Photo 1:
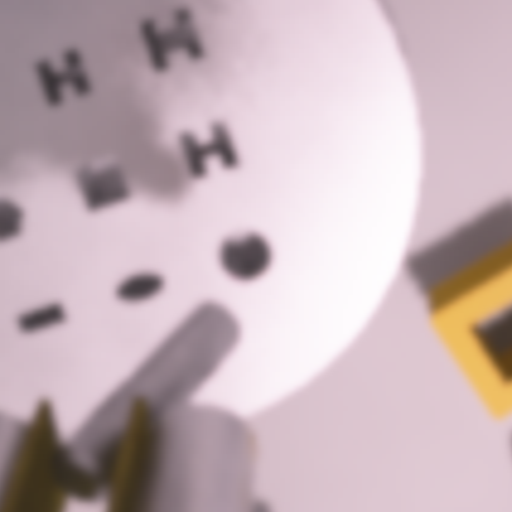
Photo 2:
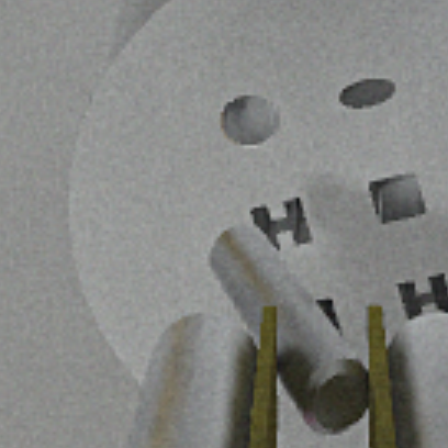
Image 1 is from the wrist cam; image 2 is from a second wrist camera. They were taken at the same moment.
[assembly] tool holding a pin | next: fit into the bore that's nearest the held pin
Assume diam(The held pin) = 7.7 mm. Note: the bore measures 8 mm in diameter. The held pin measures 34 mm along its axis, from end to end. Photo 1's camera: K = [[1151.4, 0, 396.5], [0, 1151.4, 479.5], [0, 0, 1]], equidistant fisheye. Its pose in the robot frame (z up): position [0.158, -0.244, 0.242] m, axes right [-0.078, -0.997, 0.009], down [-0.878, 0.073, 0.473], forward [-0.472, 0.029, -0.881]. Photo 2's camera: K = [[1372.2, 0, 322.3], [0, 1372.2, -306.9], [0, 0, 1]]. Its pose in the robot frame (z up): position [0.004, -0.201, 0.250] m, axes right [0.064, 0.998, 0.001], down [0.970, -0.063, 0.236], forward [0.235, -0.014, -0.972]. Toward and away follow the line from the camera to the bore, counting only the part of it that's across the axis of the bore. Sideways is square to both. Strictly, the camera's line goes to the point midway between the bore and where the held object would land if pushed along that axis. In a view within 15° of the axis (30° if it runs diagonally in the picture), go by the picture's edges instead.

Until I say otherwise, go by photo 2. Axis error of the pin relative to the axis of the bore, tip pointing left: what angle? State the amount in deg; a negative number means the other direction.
20
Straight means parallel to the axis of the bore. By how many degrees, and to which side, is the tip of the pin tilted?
20° to the left
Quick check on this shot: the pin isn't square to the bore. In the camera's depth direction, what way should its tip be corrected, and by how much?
Toward the camera, 13°
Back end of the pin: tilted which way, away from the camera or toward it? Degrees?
Toward the camera, 13°
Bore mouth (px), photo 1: (245, 255)
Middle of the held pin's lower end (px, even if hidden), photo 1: (218, 323)
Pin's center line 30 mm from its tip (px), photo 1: (96, 458)
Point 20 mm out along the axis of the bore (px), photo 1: (228, 298)
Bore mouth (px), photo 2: (249, 121)
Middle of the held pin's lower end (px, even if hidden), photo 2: (237, 252)
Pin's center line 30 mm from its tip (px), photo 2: (324, 378)
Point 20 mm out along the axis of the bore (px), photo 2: (241, 205)
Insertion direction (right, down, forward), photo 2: [0.00, -0.24, 0.97]
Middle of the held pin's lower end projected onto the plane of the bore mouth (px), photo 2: (249, 121)
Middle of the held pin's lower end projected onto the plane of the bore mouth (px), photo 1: (244, 255)
